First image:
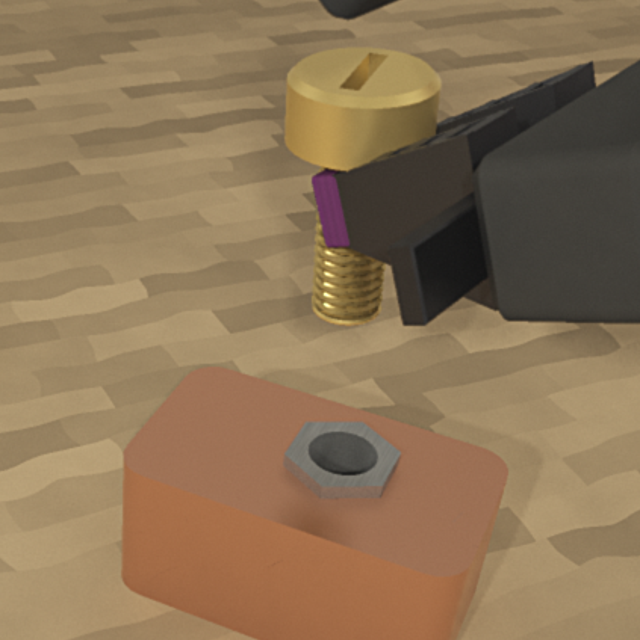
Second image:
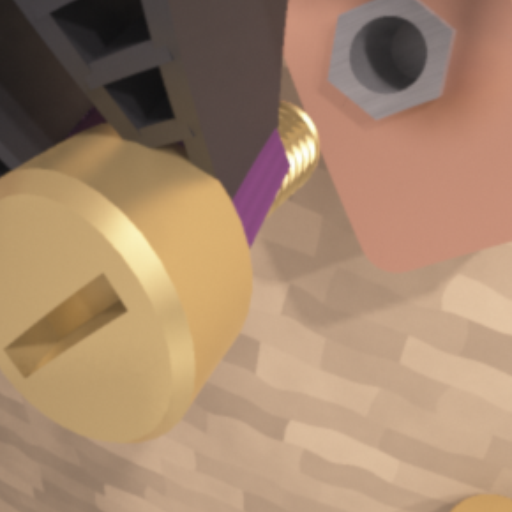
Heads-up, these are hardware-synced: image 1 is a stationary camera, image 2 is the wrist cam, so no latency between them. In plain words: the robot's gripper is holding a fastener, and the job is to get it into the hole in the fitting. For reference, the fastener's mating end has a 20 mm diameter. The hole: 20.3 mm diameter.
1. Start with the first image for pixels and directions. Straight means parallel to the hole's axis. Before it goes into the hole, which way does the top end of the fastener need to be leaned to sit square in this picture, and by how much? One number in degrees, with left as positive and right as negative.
-4°
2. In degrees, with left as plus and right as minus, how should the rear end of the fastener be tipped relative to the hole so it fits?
-4°
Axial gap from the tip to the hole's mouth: 37.0 mm
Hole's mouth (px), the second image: (387, 55)
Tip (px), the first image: (346, 308)
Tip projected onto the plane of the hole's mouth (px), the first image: (330, 413)
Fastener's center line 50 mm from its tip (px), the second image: (135, 257)
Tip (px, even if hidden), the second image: (278, 145)
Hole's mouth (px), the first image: (343, 453)
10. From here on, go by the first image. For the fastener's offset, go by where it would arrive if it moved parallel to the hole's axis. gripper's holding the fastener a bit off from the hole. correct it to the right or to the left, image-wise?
to the right
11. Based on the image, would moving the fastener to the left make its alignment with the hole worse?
Yes
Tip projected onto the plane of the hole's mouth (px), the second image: (343, 113)
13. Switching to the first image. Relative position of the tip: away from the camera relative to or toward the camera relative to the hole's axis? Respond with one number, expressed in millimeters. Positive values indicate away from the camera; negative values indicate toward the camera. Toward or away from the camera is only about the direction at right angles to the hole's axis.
18.3
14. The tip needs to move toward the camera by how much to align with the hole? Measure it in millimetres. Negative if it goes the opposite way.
18.3
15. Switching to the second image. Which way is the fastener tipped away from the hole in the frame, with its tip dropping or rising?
rising
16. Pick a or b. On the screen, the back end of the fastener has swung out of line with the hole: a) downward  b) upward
a
